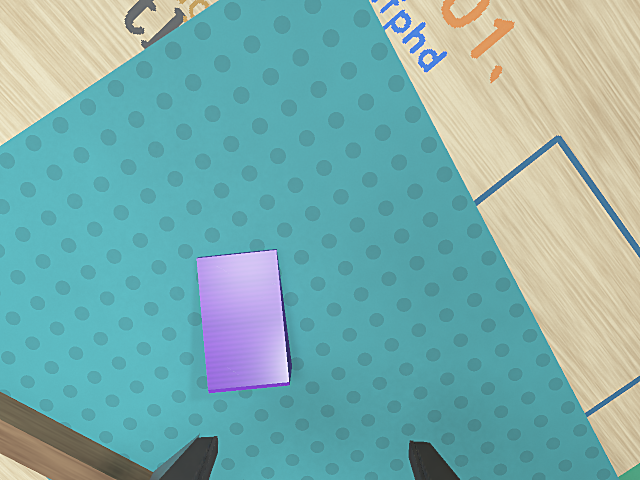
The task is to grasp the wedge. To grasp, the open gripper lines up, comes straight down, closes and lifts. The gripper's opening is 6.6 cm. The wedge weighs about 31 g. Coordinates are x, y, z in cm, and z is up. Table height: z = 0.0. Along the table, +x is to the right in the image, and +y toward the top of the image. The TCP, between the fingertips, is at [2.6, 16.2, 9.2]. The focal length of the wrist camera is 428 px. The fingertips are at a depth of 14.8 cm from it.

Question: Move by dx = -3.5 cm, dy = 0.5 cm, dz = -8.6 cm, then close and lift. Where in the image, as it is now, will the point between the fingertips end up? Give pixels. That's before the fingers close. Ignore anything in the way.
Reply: [250, 330]

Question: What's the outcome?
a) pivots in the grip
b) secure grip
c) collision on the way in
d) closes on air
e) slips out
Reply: b

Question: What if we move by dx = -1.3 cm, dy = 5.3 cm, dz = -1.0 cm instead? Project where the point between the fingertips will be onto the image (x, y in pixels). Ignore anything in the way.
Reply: [274, 291]

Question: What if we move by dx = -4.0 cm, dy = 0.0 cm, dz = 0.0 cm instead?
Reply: [198, 445]
